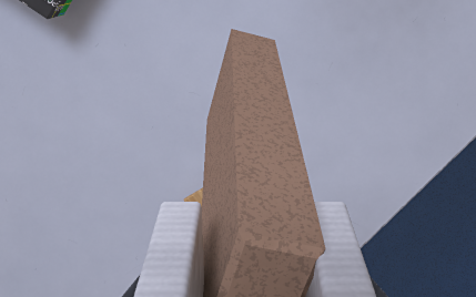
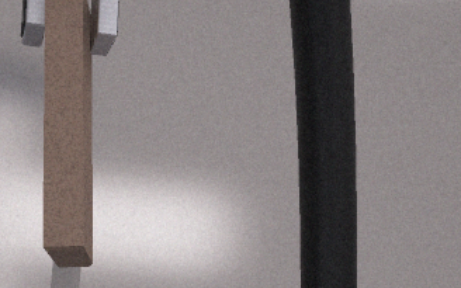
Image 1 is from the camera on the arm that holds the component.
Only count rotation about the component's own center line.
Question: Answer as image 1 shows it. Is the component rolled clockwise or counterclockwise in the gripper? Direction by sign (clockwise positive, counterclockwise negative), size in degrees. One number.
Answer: 15.5
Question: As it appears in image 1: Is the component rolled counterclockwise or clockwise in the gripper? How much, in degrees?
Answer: Clockwise, 15.5°
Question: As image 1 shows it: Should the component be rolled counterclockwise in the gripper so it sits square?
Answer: Yes
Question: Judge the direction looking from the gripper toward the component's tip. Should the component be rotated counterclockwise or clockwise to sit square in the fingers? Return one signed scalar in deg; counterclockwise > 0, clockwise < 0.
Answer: 15.5
